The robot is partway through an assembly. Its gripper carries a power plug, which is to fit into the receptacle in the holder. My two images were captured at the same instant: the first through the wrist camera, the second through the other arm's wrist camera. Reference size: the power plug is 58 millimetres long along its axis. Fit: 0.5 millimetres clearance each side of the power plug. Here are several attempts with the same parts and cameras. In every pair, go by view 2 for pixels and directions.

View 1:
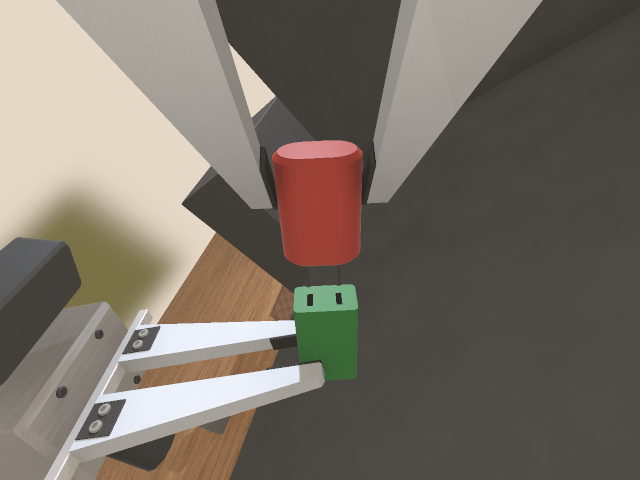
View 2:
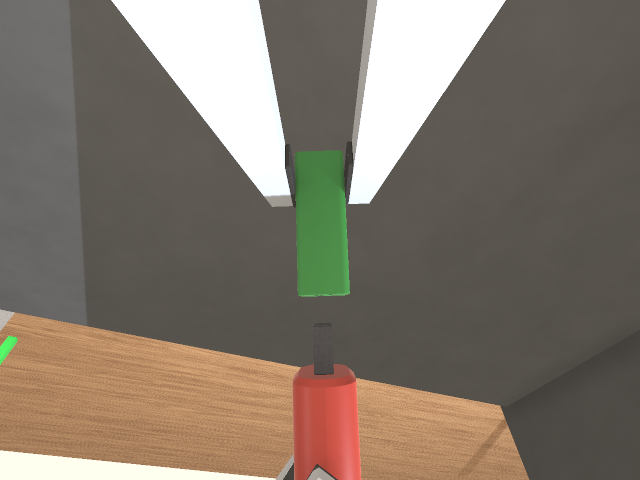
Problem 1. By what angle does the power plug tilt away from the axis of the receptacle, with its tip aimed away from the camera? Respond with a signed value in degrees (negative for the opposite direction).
0
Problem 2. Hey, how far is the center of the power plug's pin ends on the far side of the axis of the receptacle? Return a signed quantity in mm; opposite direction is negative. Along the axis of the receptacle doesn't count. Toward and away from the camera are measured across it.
0.0
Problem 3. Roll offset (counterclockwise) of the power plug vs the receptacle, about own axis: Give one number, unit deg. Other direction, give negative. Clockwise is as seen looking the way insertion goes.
0
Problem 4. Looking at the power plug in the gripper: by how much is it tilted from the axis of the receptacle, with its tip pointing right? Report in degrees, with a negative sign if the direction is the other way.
0

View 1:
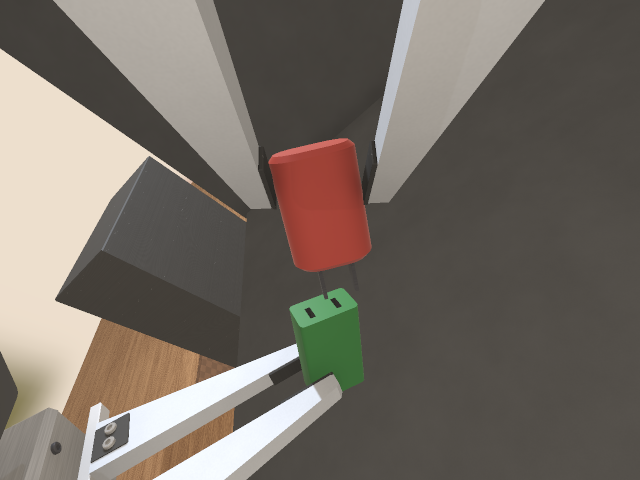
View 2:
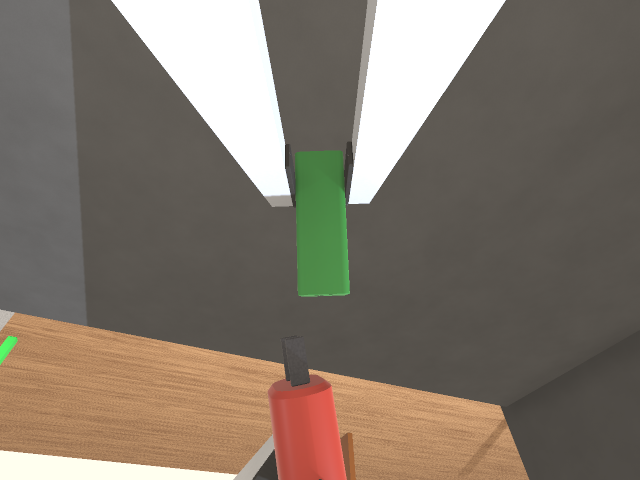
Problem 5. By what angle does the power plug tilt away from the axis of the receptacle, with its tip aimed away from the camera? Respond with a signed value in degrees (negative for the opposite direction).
2
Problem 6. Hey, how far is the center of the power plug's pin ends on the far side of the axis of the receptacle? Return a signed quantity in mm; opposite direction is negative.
5.0
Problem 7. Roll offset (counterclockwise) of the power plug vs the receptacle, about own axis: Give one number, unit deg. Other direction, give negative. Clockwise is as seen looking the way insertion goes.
-14
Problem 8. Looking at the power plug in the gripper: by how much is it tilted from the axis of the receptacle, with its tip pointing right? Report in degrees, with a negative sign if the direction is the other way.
-7

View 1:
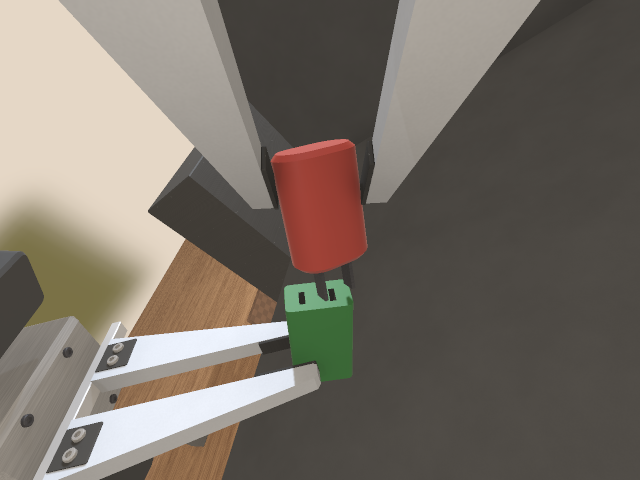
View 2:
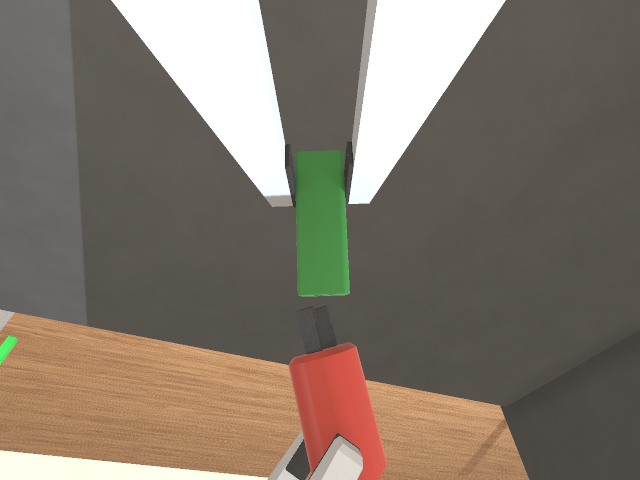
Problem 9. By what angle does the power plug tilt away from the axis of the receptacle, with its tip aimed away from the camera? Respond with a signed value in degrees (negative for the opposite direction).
6
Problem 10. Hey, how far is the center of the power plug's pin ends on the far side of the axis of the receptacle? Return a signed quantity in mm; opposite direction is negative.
7.9
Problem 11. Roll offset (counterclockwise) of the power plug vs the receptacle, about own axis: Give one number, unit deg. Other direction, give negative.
24
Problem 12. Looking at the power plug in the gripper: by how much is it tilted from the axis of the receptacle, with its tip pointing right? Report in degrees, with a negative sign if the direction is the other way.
-12

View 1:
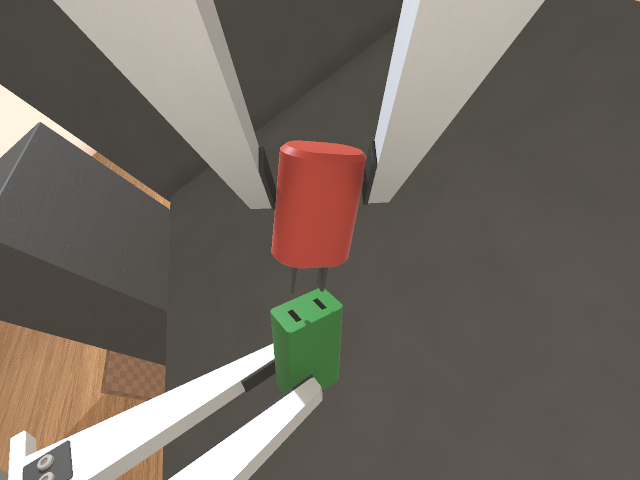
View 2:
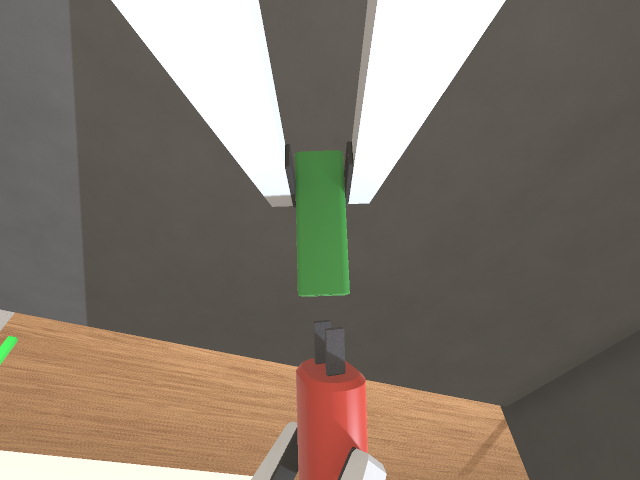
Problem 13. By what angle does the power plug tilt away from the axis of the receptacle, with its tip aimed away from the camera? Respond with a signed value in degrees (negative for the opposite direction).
-9
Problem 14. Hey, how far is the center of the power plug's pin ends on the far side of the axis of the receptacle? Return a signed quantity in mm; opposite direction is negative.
0.4
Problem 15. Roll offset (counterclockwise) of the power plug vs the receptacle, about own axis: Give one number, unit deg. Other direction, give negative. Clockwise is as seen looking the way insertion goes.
-19
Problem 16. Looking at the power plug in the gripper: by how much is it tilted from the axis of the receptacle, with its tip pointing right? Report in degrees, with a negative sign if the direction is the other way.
0
